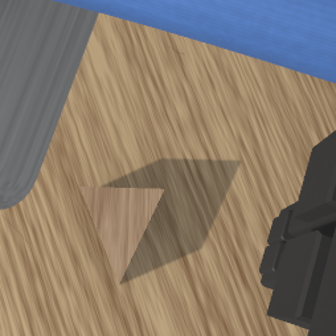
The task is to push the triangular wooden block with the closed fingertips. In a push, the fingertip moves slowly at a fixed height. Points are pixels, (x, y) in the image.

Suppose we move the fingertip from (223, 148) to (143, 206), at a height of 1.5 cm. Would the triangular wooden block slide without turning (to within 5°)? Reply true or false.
true
